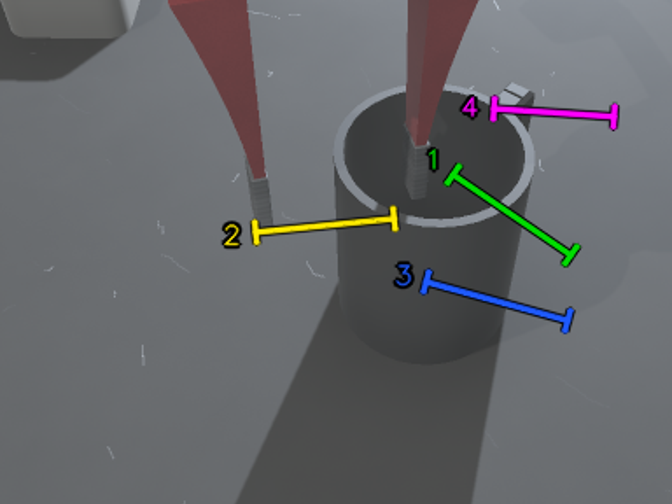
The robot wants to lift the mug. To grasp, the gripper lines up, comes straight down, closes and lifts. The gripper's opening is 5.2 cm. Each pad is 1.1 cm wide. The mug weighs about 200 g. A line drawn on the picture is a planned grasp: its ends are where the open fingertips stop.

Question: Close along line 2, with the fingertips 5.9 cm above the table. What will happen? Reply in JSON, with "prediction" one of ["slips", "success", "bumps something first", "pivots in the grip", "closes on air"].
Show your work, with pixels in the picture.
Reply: Open fingertips: (255, 232) and (394, 218)
Way in: clear.
The fingers overlap it by 2.8 cm from their tips.
Width at the pads: 0.4 cm
Once gripped, the pads press on it about 10° from head-on.
Weight: about 200 g
Center of mass: (436, 226), 4.0 cm horizontally from the middle of where it's gripped
The pads can hold that.
Answer: {"prediction": "success"}
